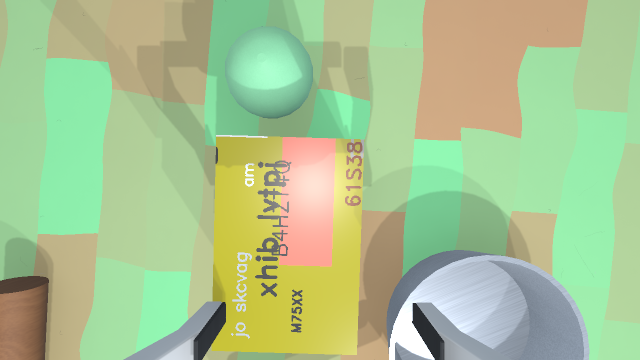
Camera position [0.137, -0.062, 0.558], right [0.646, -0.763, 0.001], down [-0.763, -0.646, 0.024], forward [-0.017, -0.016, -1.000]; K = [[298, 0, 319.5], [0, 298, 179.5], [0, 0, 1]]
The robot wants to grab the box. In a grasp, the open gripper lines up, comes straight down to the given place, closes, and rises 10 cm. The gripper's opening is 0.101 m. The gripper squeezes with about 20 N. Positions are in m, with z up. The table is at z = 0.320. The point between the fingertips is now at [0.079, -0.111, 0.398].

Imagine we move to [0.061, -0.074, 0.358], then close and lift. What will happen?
A finger hits the box on the way in.
